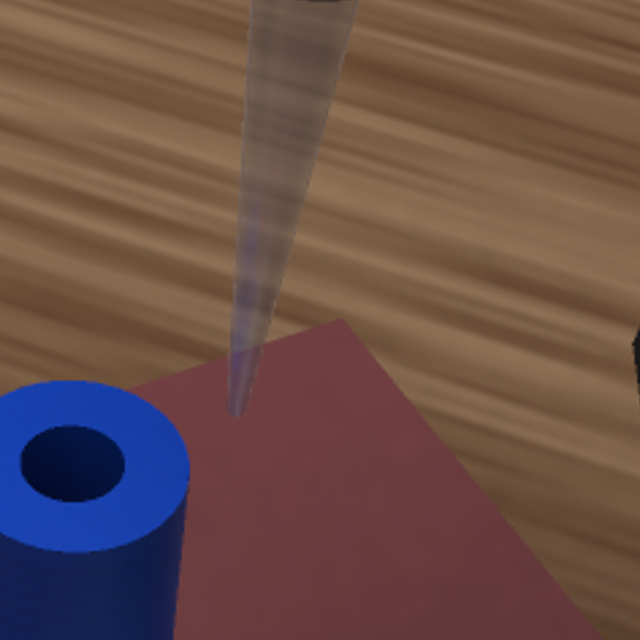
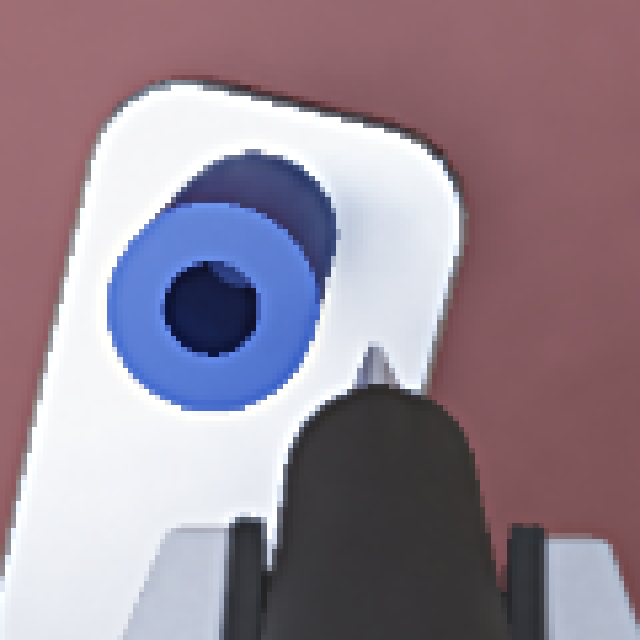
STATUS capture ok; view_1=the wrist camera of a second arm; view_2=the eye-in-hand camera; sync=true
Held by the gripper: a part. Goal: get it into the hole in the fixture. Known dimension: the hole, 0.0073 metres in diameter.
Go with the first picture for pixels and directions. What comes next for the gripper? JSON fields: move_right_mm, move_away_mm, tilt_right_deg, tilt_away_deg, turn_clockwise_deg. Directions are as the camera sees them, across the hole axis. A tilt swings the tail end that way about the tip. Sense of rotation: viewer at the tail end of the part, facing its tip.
{"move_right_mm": -11.1, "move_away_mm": -6.4, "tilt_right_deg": -2, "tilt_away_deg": 0, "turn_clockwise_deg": 0}
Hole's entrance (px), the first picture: (72, 463)
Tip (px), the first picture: (236, 409)
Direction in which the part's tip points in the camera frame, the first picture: [-0.03, 0.68, 0.73]
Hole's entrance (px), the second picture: (211, 308)
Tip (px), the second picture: (374, 352)
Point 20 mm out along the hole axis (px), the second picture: (188, 351)
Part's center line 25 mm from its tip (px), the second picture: (377, 422)
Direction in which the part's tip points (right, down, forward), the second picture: [-0.01, -0.35, 0.94]
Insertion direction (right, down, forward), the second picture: [0.01, -0.32, 0.95]
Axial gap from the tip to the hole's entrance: 0.2 mm
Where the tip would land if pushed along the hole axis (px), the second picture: (374, 351)
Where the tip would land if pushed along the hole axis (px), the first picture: (236, 411)
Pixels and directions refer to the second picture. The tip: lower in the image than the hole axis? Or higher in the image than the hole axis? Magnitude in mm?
Lower, 3.3 mm
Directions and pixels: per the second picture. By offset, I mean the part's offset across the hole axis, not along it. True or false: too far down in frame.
True
